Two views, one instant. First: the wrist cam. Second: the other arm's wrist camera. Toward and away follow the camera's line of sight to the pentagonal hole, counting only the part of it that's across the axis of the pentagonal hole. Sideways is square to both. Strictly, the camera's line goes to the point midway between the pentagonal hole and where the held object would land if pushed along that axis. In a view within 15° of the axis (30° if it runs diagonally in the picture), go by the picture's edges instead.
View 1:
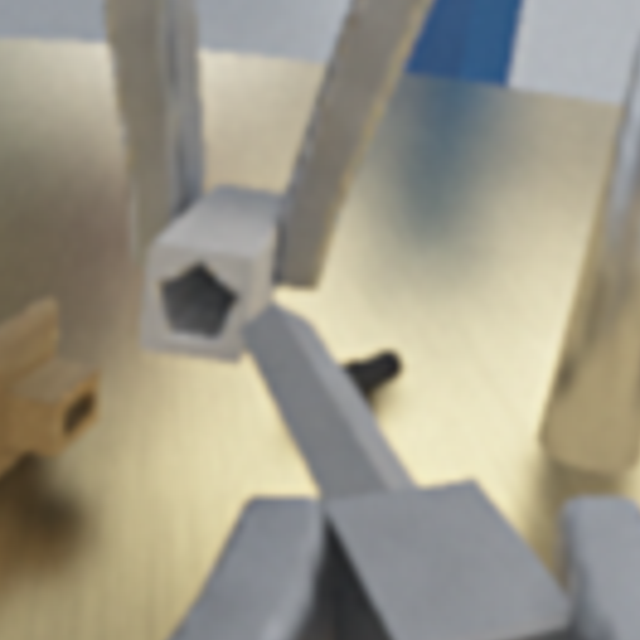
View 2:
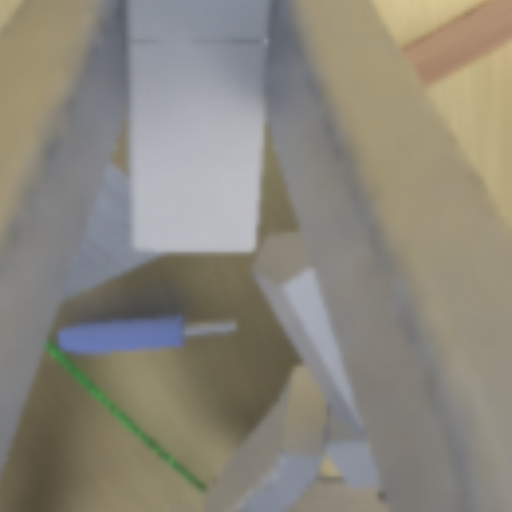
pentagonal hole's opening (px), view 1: (195, 304)
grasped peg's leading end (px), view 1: (275, 335)
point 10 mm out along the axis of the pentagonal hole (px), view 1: (183, 321)
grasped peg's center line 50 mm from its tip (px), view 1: (371, 505)
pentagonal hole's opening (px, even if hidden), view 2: (194, 208)
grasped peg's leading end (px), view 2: (285, 256)
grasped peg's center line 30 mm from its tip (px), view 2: (331, 344)
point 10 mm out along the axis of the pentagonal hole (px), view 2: (193, 251)
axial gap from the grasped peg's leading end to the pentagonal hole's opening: 10.7 mm
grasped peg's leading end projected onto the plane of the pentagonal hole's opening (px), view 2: (290, 210)
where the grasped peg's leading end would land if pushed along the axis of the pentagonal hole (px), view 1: (283, 316)
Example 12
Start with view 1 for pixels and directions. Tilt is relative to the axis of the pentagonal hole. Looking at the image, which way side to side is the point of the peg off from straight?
Left
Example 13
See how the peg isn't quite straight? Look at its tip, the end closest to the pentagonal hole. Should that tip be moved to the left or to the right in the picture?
Right
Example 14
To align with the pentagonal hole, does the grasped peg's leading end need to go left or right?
left
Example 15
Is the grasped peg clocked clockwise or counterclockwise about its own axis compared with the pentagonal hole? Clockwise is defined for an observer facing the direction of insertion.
counterclockwise
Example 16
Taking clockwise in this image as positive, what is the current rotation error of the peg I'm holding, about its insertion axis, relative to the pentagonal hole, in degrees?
-10°
